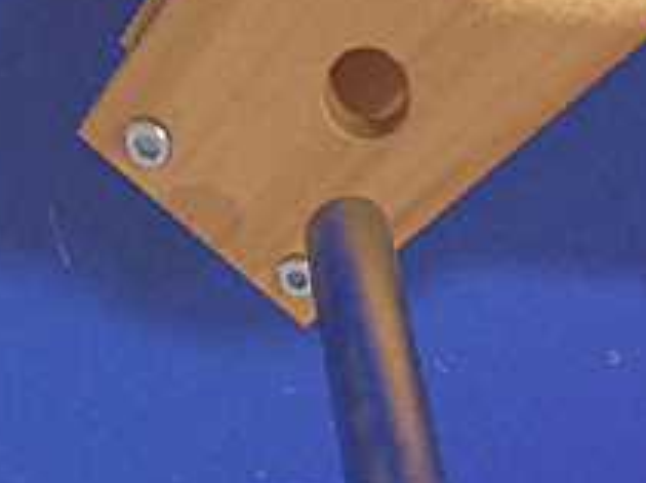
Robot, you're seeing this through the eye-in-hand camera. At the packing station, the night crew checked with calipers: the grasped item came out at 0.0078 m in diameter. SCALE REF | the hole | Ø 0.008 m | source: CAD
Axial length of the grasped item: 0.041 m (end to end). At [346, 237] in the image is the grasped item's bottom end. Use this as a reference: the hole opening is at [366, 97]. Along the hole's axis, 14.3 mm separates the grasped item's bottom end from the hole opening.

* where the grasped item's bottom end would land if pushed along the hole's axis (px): [367, 141]
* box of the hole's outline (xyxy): [323, 49, 408, 141]
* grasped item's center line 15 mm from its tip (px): [371, 358]
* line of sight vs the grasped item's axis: 37°
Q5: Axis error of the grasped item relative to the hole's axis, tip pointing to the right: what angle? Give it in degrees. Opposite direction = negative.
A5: -15
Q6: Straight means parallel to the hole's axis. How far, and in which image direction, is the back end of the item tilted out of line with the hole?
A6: 15° to the right
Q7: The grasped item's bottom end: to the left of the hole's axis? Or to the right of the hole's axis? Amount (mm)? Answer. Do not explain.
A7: 1.0 mm right
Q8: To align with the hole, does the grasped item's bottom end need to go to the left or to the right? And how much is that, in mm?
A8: 1.0 mm left
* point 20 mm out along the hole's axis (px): [334, 237]
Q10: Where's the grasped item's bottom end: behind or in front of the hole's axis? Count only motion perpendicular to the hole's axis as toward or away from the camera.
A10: behind
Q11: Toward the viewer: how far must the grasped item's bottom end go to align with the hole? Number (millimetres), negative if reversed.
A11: 3.9
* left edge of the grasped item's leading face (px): [304, 233]
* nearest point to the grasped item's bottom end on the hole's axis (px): [344, 193]
